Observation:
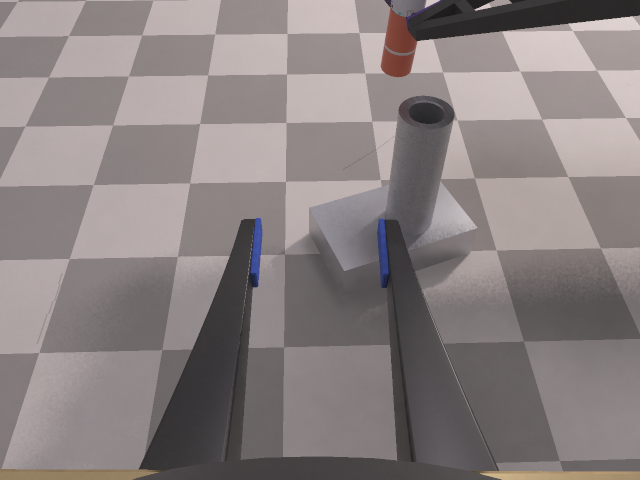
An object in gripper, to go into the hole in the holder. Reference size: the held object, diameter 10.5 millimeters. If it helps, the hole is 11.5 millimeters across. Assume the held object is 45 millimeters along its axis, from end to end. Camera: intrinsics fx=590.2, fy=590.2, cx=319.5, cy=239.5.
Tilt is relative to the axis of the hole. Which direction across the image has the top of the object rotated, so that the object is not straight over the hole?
Right
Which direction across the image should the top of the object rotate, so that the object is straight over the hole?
Left
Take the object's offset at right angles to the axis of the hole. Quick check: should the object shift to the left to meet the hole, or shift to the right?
It should shift to the right.
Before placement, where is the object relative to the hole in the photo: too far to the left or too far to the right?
It's too far to the left.
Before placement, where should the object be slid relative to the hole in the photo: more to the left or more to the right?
It should be slid more to the right.
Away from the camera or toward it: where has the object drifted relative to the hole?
Away from it
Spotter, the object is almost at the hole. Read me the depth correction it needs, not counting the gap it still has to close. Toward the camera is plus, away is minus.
+19 mm
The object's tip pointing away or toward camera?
away
